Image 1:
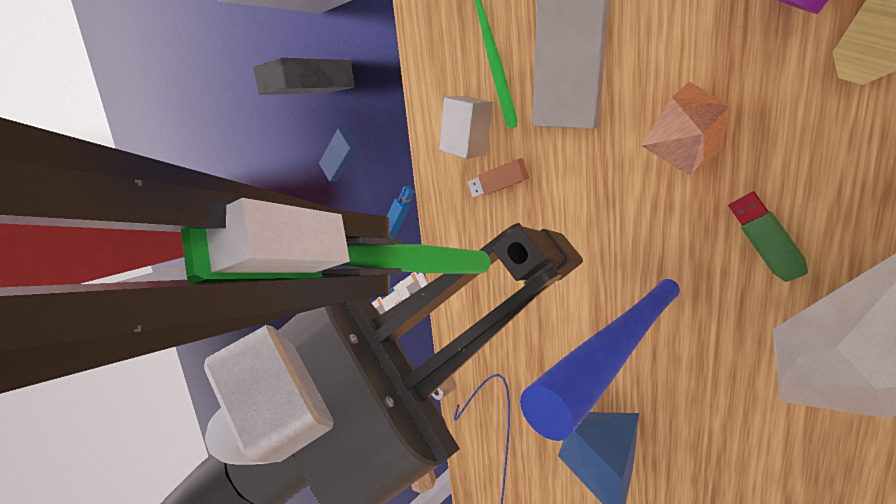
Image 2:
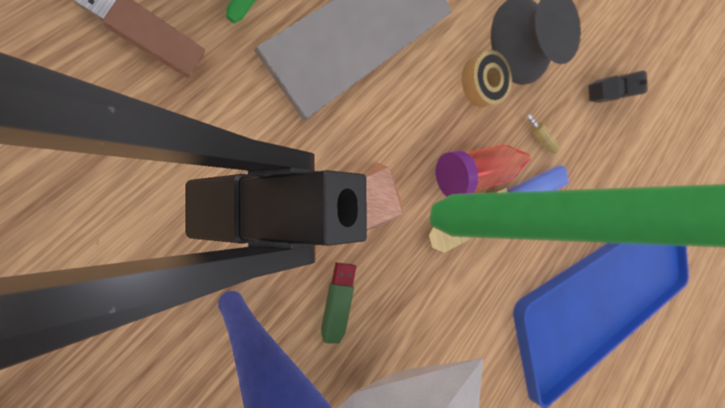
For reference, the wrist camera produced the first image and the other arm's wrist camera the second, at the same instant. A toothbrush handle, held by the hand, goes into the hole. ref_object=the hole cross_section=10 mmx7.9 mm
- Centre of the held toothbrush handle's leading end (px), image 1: (485, 262)
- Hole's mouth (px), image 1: (517, 253)
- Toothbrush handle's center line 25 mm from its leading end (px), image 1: (454, 260)
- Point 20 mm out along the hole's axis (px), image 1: (499, 251)
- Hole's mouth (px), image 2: (347, 207)
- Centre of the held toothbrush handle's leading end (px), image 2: (434, 215)
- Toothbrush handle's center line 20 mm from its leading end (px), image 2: (544, 215)
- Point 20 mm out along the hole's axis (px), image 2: (415, 207)
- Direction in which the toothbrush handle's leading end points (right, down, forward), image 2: [-0.78, 0.02, 0.62]
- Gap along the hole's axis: 27 mm
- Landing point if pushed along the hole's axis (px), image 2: (335, 214)
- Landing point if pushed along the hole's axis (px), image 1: (511, 263)
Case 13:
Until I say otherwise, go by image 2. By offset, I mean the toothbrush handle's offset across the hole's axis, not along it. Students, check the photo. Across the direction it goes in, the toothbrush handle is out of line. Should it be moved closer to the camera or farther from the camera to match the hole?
Farther
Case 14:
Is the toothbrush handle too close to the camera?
Yes.
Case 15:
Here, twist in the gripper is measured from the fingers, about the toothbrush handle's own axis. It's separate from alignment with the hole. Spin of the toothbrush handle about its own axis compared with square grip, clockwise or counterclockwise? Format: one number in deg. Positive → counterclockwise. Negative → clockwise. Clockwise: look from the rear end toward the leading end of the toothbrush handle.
14
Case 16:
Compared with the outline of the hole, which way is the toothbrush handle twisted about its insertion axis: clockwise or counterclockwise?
It's twisted clockwise.
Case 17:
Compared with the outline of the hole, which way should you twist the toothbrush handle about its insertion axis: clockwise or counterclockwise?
Twist it counterclockwise.
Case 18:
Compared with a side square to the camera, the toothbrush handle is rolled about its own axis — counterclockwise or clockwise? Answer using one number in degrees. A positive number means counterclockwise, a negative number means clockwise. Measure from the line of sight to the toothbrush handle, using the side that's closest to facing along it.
-24
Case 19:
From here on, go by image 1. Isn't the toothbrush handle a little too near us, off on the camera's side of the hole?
No
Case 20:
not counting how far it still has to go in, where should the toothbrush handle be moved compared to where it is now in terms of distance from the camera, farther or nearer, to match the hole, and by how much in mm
nearer, 2 mm
